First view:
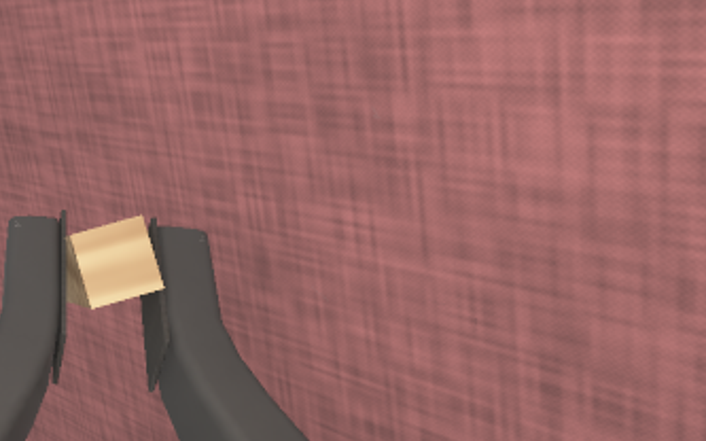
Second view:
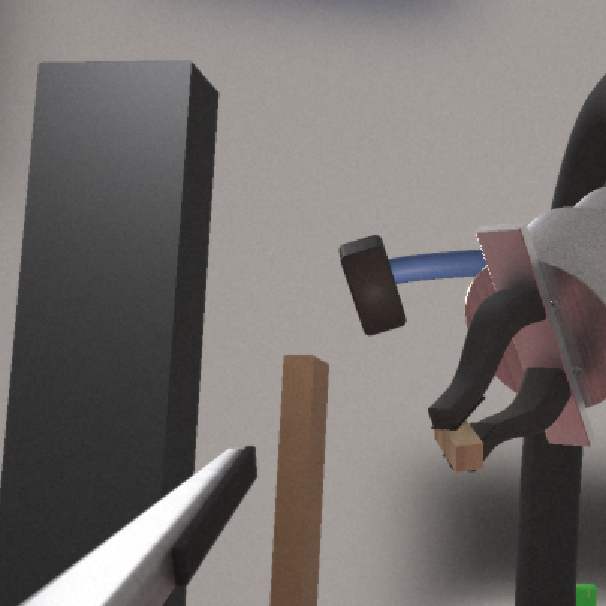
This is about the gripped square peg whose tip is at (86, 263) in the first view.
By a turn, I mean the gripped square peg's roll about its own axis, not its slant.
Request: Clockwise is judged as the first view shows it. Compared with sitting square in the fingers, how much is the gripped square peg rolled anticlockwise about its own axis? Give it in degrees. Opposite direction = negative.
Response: 20
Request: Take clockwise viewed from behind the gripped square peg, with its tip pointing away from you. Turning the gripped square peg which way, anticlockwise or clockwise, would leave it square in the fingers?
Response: Clockwise
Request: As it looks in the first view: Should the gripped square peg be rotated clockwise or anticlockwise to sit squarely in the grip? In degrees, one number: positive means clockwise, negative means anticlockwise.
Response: 20
